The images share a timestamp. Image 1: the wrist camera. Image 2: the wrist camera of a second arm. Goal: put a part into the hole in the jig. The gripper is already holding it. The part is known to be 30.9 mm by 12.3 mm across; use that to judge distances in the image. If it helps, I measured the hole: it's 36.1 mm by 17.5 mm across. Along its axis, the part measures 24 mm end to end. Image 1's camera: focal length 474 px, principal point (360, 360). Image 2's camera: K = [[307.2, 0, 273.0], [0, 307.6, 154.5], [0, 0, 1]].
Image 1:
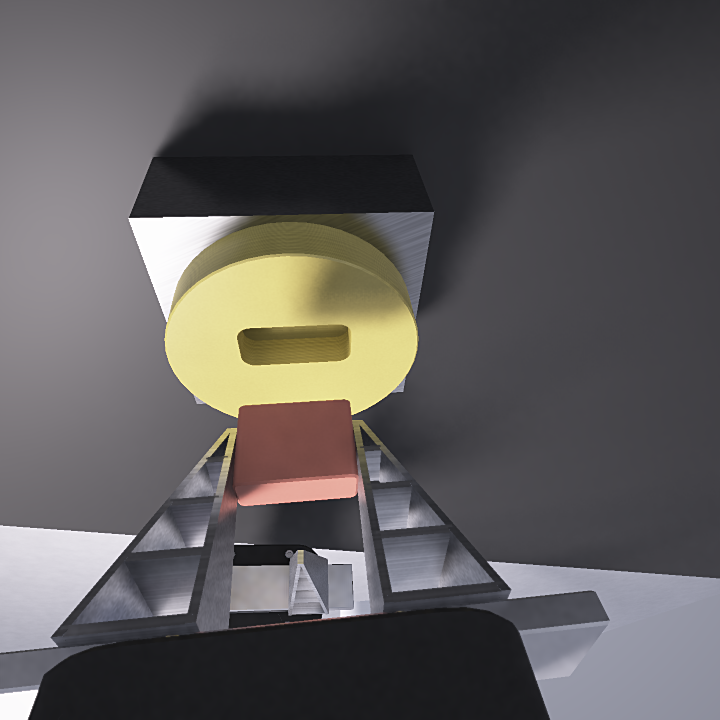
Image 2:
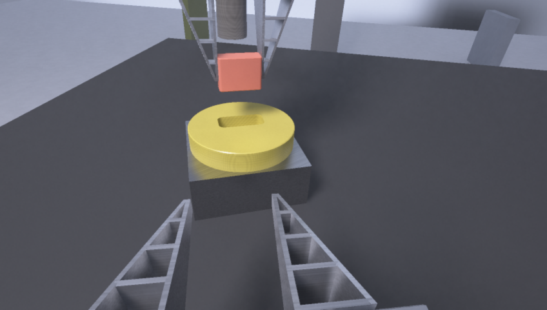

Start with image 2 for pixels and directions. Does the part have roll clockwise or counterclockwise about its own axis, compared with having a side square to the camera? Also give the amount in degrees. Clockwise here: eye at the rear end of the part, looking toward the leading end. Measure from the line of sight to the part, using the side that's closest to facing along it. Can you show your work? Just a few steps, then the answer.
Across its leading end, its midline runs from (219, 89) to (259, 86)
Square to the camera, that would run from (219, 87) to (259, 87)
So it's rolled about 9° counterclockwise
=> Counterclockwise, 9°
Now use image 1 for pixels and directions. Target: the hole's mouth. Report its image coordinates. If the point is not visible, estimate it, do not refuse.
(295, 345)
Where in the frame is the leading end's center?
(296, 413)
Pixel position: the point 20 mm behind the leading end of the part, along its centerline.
(297, 477)
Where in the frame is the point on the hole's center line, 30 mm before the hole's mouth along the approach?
(297, 422)
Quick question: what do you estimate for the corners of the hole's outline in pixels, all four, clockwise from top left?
(234, 328), (351, 323), (350, 360), (243, 366)
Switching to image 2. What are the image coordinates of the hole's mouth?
(241, 120)
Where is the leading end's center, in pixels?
(239, 87)
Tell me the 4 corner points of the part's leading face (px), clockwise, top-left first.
(218, 86), (257, 84), (261, 89), (220, 92)
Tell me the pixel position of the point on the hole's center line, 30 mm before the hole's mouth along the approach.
(240, 84)
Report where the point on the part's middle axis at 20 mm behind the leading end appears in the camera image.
(239, 61)
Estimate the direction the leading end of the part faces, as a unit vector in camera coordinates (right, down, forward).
[-0.04, 0.83, 0.56]
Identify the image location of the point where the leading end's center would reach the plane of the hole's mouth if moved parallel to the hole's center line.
(240, 120)
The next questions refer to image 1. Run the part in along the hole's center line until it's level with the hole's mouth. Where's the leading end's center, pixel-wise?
(294, 344)
